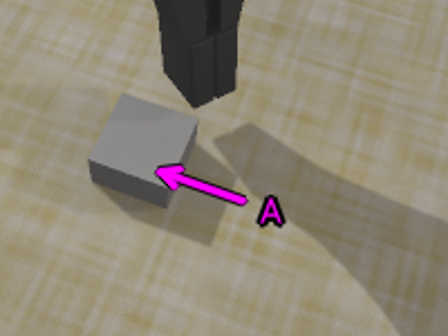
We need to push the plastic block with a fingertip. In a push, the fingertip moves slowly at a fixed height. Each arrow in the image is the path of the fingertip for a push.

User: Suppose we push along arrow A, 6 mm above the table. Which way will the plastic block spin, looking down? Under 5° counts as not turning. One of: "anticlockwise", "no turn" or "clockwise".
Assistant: clockwise
